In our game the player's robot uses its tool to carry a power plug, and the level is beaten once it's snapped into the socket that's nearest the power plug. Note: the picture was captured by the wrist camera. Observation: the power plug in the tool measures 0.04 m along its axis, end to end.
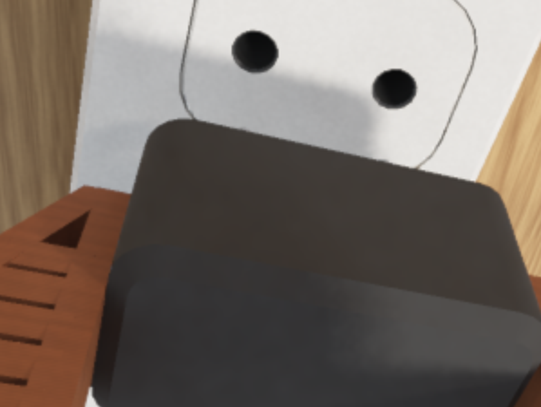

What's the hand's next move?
Tilt the power plug's rear end 3° left, pivoting on its tip. Move the power plug 1 mm right and 9 mm to the near side. Then push it straight in.
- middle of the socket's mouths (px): (325, 71)
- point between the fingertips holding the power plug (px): (314, 268)
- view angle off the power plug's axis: 32°
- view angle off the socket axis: 26°
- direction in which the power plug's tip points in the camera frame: [-0.04, -0.60, 0.80]
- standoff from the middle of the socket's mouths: 7 mm
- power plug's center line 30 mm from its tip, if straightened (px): (301, 311)
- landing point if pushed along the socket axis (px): (314, 129)
